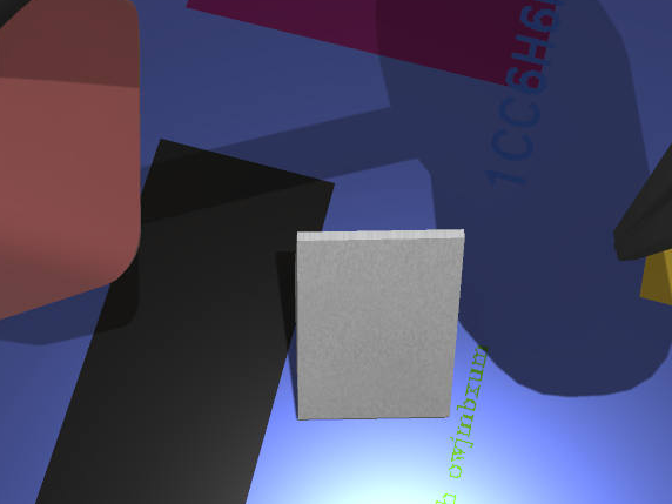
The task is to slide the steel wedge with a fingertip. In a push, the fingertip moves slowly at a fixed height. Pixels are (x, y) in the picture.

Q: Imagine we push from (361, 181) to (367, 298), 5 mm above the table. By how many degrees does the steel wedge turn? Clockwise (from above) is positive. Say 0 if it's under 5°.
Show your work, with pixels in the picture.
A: In the picture, it goes mostly down.
The center of mass is at (373, 312). Projected to the push's height, it's at (370, 318).
The push's line passes through the center of mass.
Pushing down, through the center of mass, slides it with almost no turn.
Answer: 0
